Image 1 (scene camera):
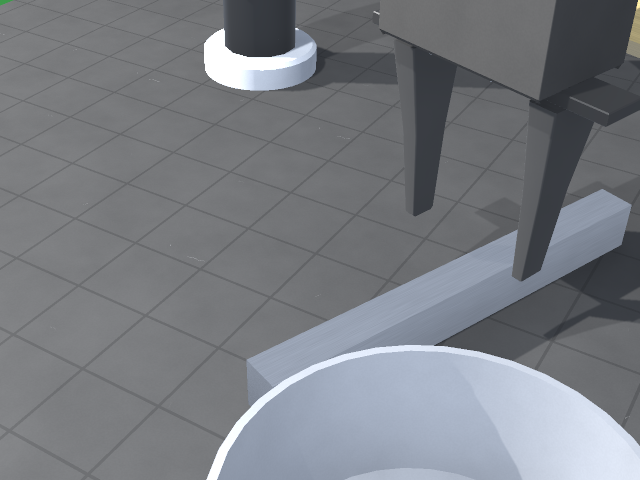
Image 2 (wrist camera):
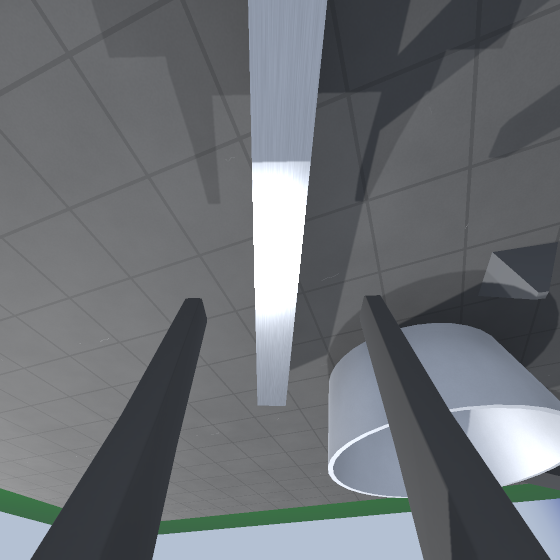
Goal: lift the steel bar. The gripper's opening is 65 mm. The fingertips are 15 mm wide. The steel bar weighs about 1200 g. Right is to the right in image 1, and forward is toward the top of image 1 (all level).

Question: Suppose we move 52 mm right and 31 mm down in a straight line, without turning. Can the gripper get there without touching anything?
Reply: No
